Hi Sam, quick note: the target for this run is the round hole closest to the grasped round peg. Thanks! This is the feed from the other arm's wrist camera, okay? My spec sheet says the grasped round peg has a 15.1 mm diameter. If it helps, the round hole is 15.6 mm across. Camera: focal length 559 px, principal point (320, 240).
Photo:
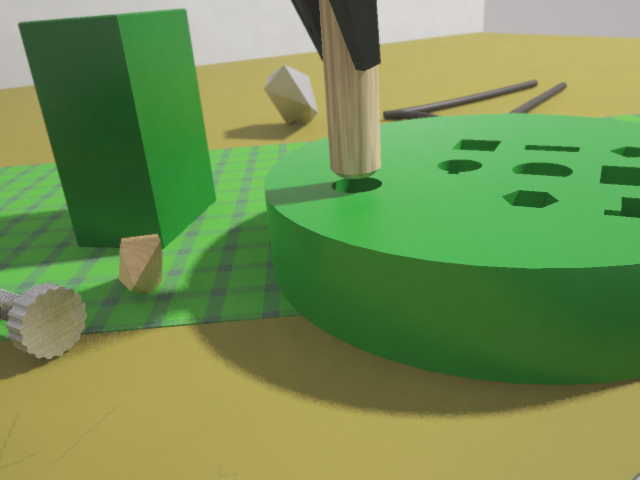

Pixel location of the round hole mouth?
(356, 184)

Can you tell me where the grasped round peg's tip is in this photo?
(355, 173)

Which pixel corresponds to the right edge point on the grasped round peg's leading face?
(374, 172)

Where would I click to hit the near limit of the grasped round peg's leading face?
(356, 178)

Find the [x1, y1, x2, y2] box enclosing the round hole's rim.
[331, 176, 382, 192]

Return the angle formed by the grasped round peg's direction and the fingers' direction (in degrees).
16

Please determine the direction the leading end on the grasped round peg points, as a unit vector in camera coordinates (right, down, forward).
[0.07, 0.91, 0.40]

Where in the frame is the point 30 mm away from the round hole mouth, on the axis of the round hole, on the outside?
(351, 84)

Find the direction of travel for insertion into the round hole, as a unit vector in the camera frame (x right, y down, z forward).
[0.07, 0.91, 0.40]

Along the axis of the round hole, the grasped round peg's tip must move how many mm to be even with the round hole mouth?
4 mm

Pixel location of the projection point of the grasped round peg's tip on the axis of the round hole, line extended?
(356, 171)

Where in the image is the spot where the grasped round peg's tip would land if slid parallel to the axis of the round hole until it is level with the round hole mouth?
(356, 186)

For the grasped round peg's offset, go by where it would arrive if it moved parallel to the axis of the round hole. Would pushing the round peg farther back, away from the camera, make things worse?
No

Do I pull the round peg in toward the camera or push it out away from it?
Push it out away from the camera, 2 mm.
